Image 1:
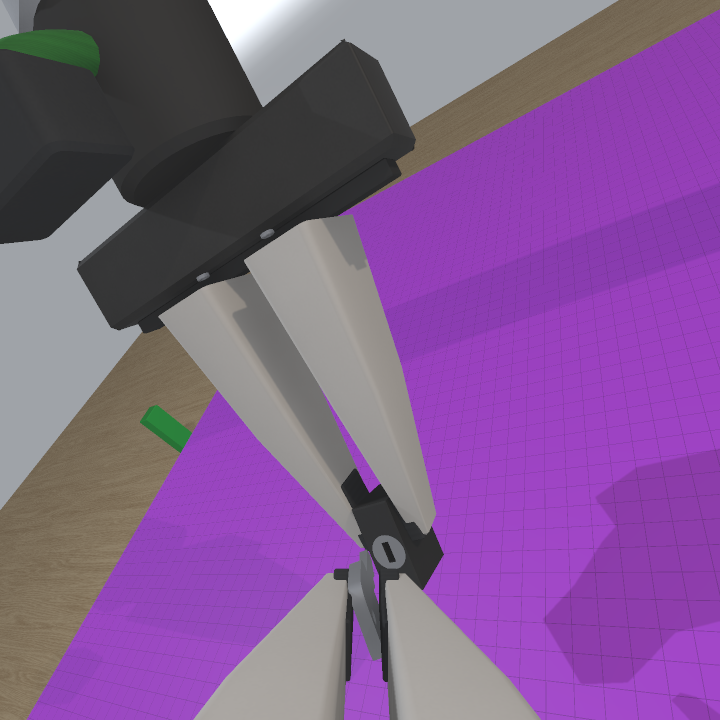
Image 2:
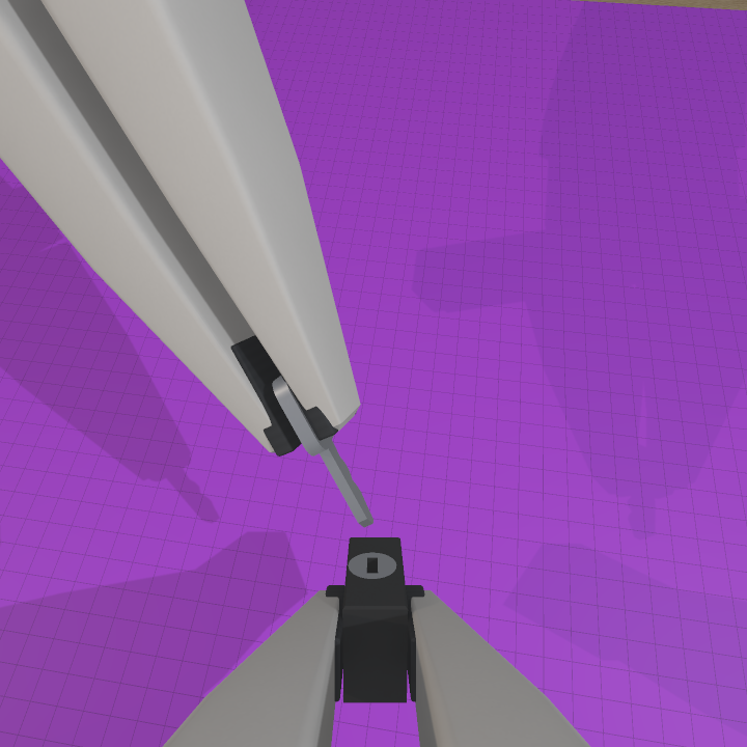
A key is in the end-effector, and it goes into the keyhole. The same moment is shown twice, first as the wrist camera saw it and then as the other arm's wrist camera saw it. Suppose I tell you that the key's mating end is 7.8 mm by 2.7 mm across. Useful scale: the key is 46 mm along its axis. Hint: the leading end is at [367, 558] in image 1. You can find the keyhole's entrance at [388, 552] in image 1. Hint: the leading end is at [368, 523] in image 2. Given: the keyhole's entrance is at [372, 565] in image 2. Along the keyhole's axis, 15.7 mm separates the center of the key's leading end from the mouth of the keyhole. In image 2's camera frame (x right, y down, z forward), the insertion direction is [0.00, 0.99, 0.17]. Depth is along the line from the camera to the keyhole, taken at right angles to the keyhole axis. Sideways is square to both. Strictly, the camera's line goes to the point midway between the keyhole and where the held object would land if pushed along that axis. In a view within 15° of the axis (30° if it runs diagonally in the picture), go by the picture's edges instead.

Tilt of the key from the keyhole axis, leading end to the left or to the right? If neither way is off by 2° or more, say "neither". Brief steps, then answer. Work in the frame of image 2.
Leading end at [368, 523]
20 mm back along its center line: [333, 460]
If it were straight, that would be at [368, 452]
The difference has a component of 35.3 px to the left
At about 3.8 px/mm, that's 35.3 / 3.8 = 9.3 mm
Its tail end leans asin(9.3 / 20) = 28° that way, so its leading end points to the right
=> Right

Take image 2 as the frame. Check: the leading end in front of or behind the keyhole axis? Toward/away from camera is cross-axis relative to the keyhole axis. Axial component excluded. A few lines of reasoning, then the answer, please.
Image 2: leading end at [368, 523], keyhole at [372, 565]
Image 1: leading end at [367, 558], keyhole at [388, 552]
Let g be the gap along the axis, d the offset away from image 2's camera, and s the offset to the right in image 2
s ≈ -0.9 mm
In image 2 it looks 10.5 mm out along the axis: 0.86 g + 0.51 d = 10.5
In image 1 it looks -4.6 mm across the axis (right is positive): 0.85 d - 0.52 s = -4.6
Solving: g = 15.7 mm, d = -6.0 mm
=> In front

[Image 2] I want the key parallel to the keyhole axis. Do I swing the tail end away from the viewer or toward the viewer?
Toward

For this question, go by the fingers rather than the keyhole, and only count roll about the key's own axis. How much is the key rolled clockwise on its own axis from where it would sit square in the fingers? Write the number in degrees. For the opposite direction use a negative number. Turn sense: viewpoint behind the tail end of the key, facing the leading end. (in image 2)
-20

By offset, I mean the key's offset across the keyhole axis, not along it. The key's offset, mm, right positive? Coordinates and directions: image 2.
-0.9 mm
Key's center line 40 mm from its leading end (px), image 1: [367, 615]
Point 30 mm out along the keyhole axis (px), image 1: [353, 597]
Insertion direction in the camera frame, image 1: [0.44, -0.16, 0.88]
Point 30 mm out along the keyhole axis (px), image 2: [372, 465]
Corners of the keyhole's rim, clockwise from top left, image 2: [367, 557], [377, 557], [377, 573], [366, 573]
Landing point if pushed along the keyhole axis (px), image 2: [369, 577]
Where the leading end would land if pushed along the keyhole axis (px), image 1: [384, 537]

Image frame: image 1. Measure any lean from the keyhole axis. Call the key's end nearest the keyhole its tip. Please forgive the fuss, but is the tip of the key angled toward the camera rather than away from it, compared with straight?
No

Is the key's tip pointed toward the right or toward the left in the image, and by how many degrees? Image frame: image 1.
Toward the left, 15°

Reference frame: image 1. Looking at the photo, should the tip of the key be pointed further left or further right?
It should be pointed further right.
